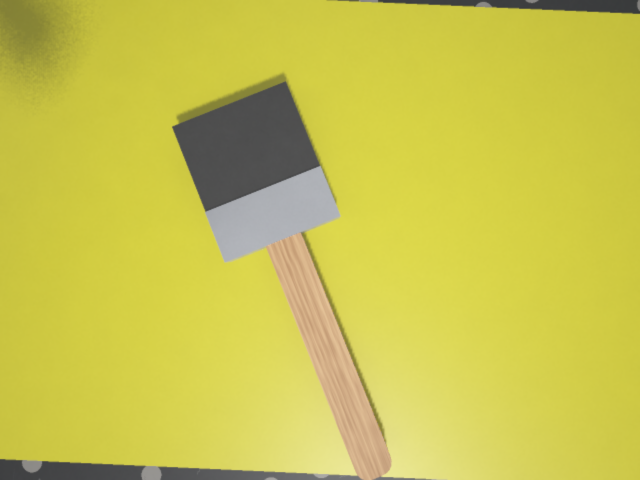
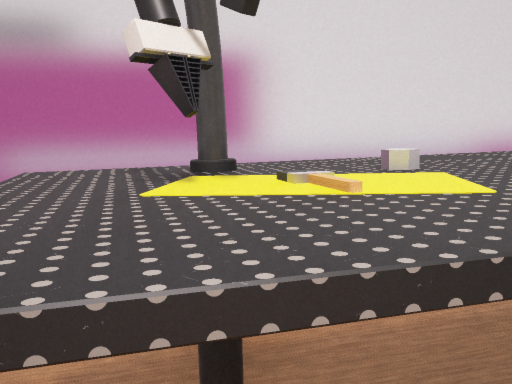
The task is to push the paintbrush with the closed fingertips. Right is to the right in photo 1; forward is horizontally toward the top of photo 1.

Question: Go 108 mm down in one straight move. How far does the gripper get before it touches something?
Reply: About 93 mm
